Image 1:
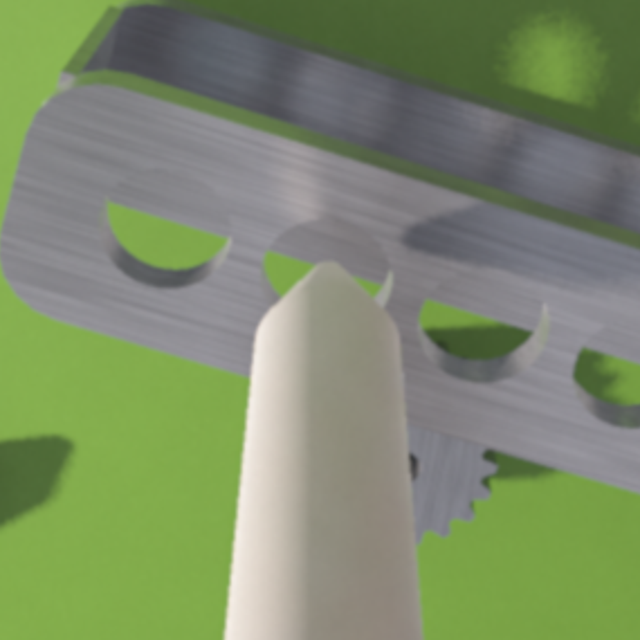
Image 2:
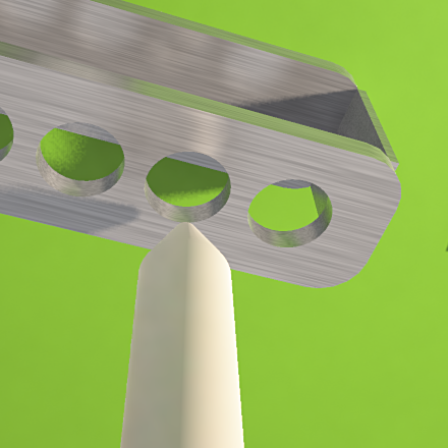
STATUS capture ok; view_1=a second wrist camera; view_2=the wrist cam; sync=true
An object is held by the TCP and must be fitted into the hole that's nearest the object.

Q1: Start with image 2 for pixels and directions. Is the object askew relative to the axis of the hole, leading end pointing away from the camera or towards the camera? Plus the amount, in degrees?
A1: Away, 5°

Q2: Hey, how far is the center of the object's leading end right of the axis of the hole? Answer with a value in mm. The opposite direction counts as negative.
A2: -1.0

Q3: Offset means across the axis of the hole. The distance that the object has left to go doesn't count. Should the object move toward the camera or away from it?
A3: toward

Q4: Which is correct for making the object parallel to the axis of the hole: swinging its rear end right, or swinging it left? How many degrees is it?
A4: Right, 1°

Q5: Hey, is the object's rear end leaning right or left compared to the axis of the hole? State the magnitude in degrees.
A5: Left, 1°

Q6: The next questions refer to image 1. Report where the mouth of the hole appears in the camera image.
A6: (325, 278)

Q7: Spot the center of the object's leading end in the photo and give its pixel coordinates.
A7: (328, 275)

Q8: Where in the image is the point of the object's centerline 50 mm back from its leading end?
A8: (326, 487)

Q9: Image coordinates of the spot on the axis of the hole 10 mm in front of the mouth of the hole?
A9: (324, 307)

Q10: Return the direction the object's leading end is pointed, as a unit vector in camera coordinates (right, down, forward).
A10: [0.01, -0.41, 0.91]

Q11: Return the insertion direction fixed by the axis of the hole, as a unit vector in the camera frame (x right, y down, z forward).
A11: [0.03, -0.33, 0.94]

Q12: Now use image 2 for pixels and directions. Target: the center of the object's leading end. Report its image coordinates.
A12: (185, 230)

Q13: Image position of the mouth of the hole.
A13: (187, 188)

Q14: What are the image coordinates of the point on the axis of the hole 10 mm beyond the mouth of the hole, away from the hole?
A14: (188, 210)

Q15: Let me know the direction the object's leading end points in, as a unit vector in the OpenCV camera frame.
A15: [0.01, -0.41, 0.91]

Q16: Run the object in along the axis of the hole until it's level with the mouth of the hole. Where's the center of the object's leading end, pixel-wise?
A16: (184, 207)

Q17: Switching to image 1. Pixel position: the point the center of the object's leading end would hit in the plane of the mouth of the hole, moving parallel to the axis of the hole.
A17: (330, 246)
